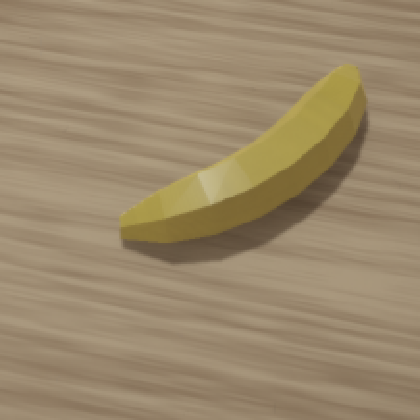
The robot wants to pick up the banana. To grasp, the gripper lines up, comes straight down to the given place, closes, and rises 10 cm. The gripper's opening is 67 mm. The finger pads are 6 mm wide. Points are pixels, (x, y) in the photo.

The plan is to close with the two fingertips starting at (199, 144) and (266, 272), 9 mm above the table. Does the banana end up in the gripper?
Yes
